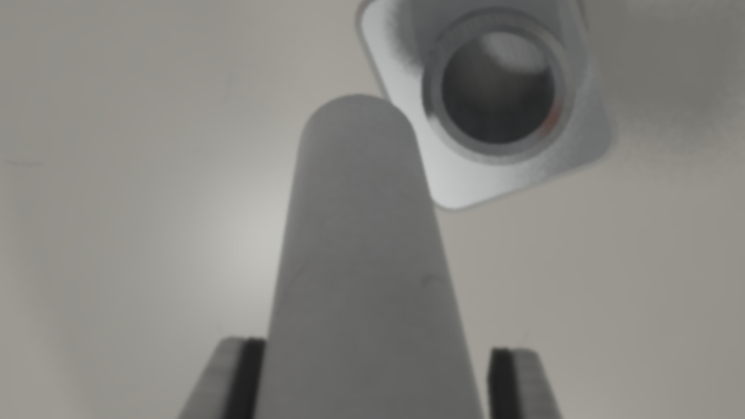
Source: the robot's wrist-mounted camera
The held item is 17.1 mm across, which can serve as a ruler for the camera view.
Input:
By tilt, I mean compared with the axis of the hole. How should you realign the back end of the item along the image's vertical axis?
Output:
Tilt it up

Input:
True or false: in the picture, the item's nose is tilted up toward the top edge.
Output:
True

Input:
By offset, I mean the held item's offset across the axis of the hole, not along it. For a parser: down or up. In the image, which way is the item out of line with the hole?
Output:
down

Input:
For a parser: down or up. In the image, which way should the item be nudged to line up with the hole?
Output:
up

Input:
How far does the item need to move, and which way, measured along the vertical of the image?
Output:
5.5 mm toward the top

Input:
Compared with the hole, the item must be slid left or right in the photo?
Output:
Right

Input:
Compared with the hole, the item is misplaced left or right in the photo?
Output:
Left

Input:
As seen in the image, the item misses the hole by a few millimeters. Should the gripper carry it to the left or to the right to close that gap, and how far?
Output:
To the right, 19.9 mm

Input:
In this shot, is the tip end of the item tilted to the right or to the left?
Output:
It's tilted to the left.

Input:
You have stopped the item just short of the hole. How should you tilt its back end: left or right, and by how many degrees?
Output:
Left, 10°

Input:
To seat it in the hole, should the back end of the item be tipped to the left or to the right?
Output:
left
